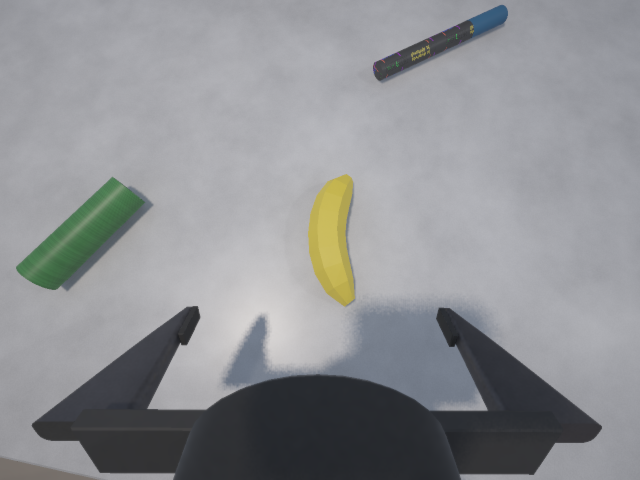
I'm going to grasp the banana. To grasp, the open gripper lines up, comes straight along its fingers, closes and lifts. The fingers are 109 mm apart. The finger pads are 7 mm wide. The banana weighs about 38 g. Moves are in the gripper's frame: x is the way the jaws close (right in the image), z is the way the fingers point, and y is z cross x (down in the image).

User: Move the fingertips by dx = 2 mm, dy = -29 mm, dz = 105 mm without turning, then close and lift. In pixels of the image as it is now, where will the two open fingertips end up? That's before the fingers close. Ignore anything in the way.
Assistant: (246, 179) and (398, 180)

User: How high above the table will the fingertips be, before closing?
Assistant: 32 mm

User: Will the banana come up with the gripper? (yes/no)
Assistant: no
